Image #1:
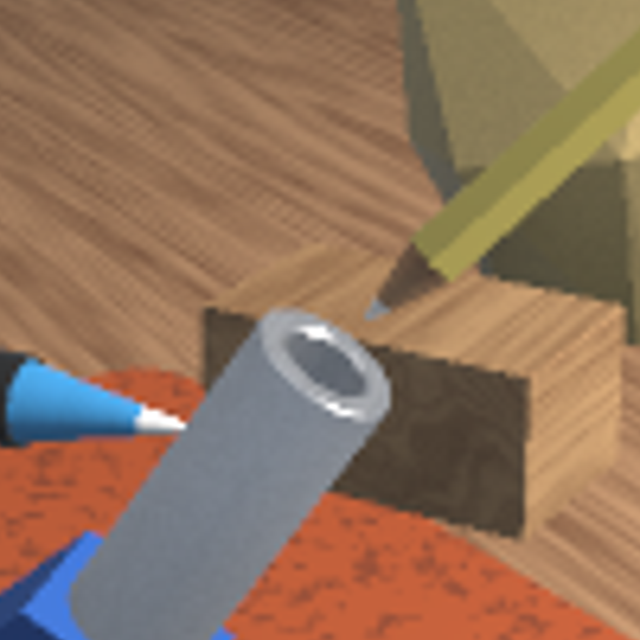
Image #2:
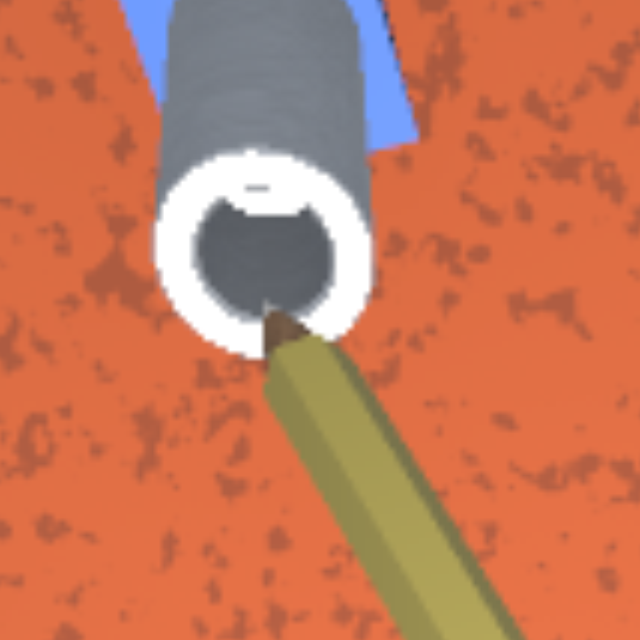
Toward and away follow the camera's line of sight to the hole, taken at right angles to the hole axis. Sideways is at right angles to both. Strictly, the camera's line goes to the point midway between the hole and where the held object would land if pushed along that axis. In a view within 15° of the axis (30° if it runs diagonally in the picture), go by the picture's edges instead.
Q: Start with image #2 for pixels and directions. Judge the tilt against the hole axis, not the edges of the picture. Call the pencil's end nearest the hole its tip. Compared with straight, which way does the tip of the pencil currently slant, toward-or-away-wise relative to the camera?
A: Toward the camera
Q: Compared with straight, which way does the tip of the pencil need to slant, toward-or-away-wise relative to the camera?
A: Away from the camera
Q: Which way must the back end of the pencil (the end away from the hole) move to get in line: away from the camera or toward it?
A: Toward it
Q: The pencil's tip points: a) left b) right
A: a
